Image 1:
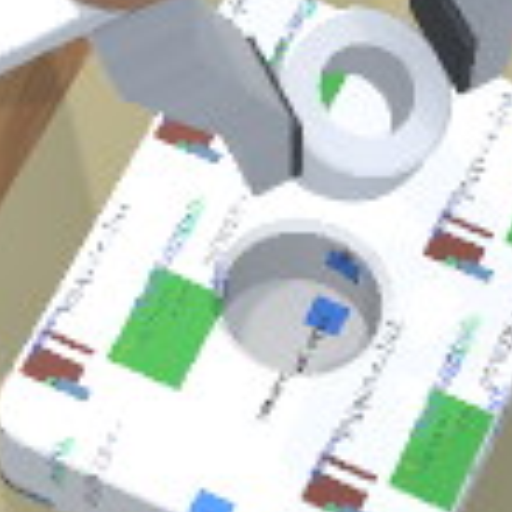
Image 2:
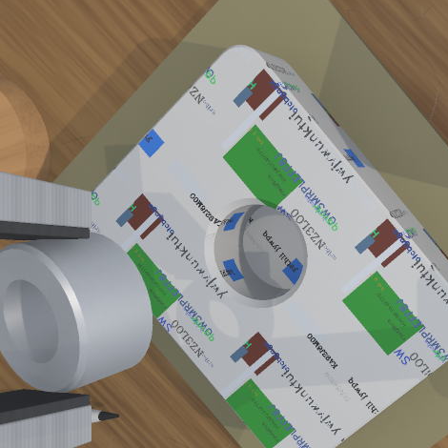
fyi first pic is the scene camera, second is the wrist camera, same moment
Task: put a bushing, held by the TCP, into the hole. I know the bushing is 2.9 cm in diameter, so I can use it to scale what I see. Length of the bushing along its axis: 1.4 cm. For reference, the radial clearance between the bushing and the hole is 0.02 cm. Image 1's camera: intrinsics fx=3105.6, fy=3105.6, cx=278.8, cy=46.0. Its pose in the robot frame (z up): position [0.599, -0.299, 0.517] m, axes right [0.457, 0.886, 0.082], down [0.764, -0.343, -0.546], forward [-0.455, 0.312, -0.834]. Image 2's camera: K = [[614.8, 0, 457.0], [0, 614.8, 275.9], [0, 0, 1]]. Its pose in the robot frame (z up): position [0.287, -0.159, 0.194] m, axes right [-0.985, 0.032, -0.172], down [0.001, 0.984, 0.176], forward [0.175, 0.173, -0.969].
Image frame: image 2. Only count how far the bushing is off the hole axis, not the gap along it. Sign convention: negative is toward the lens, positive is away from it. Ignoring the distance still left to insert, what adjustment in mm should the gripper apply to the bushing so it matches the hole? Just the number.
-1.1
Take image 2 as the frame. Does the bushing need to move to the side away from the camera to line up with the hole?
No
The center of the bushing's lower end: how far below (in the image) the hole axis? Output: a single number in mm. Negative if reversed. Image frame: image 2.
0.9
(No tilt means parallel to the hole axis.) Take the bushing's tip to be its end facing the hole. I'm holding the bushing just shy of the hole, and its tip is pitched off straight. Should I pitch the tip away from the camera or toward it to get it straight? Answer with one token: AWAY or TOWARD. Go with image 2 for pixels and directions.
AWAY
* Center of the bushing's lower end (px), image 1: [344, 118]
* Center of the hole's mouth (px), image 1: [302, 297]
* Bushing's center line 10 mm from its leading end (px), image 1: [360, 98]
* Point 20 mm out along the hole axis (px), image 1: [312, 242]
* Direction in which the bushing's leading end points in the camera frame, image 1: [-0.24, 0.34, 0.91]
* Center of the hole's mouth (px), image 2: [255, 253]
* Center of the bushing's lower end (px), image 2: [102, 302]
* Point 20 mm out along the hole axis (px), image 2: [218, 264]
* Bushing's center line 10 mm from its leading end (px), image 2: [52, 315]
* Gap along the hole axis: 61.9 mm
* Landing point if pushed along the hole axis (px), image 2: [252, 257]
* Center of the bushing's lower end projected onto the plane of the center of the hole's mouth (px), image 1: [310, 298]
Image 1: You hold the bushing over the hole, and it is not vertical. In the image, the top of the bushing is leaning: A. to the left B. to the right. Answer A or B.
B
